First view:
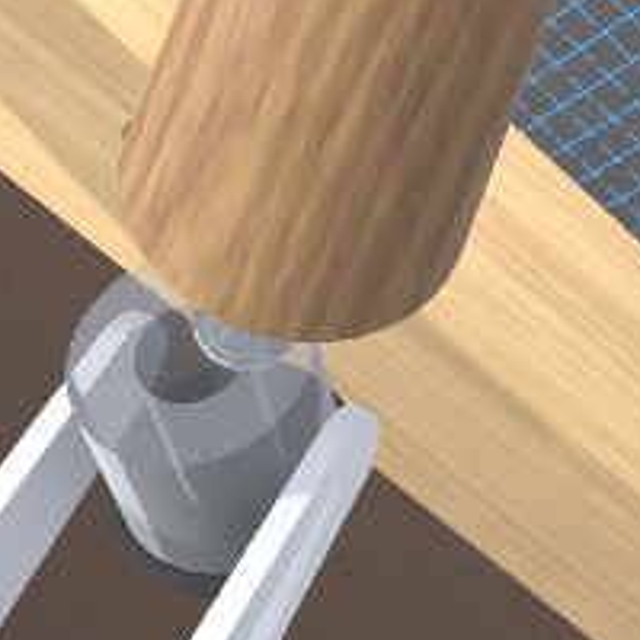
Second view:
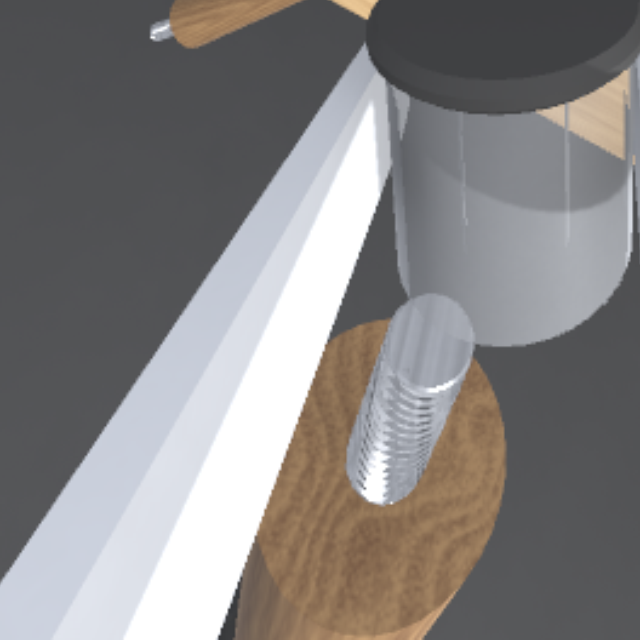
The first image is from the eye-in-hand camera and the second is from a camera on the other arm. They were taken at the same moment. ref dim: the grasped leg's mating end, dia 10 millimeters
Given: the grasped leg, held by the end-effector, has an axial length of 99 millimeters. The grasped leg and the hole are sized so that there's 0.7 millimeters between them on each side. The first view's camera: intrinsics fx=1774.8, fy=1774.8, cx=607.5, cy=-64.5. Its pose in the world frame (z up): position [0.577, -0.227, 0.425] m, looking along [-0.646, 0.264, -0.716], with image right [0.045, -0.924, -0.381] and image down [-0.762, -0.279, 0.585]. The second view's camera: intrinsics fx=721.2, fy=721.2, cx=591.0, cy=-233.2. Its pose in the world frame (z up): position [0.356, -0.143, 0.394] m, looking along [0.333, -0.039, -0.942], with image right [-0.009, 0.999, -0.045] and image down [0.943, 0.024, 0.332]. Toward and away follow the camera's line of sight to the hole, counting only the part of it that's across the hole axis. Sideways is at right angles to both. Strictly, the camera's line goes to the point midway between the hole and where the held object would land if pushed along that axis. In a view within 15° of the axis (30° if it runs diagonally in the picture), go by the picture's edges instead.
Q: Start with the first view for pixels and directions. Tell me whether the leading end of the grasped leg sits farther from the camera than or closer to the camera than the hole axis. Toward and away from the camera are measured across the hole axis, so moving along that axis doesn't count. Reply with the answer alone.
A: closer

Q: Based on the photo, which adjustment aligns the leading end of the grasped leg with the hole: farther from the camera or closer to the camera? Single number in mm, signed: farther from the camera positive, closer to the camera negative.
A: +7.8

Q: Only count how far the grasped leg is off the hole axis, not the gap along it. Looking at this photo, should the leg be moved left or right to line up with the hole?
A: It should be moved left.

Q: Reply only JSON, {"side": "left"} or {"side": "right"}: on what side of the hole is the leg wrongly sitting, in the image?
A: {"side": "right"}

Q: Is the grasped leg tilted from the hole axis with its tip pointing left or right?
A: left

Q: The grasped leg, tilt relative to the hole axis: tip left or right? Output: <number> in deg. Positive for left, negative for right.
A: +19

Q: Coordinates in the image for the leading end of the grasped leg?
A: [244, 326]

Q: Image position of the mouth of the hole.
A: [191, 351]

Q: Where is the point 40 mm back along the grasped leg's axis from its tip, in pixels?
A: [346, 63]

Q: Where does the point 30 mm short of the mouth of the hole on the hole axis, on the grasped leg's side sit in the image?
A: [126, 176]

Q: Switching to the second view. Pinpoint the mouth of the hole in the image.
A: [516, 232]

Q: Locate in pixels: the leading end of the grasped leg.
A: [431, 338]

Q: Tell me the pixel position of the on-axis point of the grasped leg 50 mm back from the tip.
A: [345, 561]

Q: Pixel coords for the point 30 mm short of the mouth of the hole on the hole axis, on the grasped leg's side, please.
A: [522, 450]

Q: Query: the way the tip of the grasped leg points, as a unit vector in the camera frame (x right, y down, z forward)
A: [0.31, -0.88, -0.36]

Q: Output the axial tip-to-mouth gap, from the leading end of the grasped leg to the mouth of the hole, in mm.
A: 12.9 mm

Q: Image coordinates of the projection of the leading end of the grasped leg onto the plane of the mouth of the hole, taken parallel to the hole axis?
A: [426, 239]

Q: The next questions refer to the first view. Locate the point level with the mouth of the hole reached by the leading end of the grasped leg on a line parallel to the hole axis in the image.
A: [266, 395]

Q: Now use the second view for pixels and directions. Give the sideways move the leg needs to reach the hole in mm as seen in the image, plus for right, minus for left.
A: +9.5 mm

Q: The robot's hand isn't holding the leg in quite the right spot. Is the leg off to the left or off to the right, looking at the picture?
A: It's off to the left.

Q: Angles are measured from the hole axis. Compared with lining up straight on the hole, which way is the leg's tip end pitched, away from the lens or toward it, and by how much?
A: Toward the lens, 13°
